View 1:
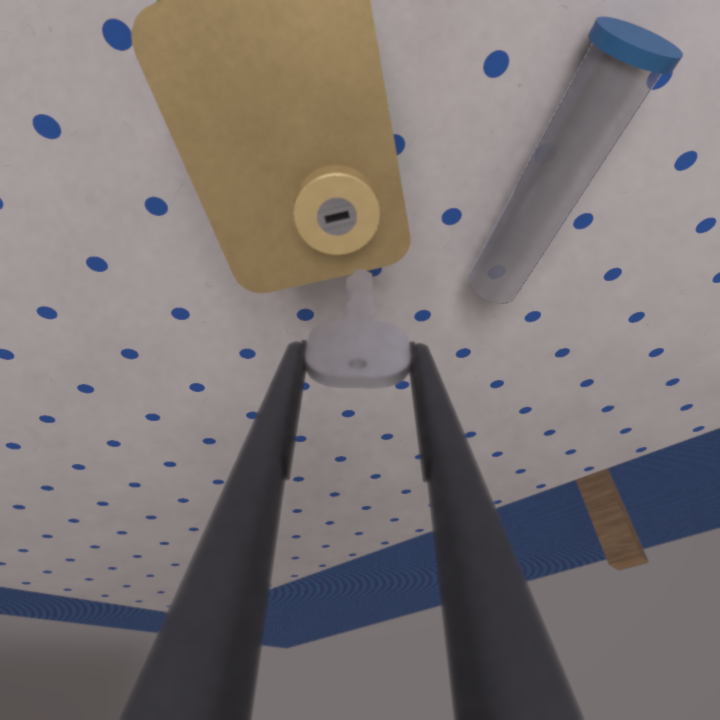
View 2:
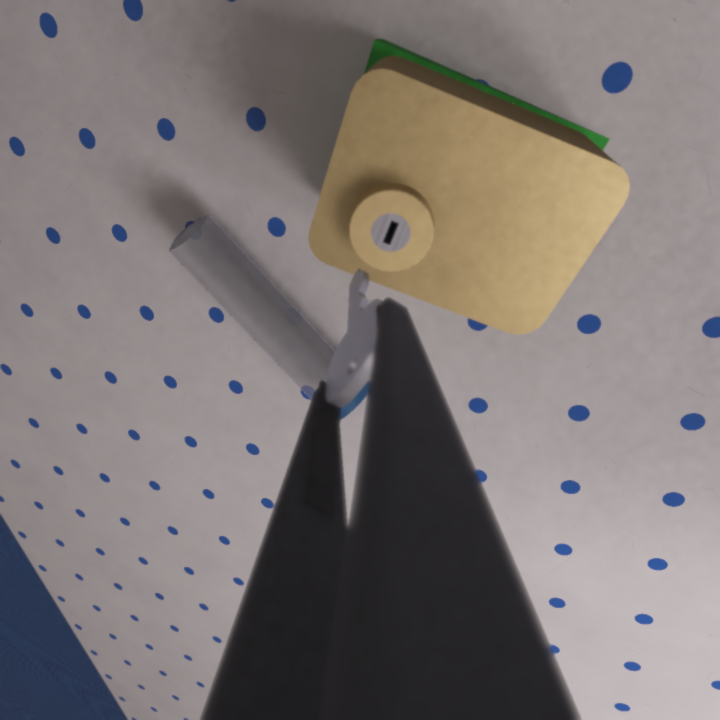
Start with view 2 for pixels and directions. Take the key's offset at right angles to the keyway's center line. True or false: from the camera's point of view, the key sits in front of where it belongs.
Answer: False

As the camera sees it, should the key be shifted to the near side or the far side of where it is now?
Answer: the near side

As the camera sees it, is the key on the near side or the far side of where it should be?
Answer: the far side

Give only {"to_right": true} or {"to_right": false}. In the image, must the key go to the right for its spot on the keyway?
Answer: {"to_right": true}

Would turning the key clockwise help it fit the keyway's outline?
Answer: No.

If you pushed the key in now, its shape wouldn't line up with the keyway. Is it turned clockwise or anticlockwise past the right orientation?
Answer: It's turned clockwise past it.

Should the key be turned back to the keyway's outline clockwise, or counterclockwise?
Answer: counterclockwise

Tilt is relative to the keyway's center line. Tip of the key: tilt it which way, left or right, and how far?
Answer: 6.6° to the right
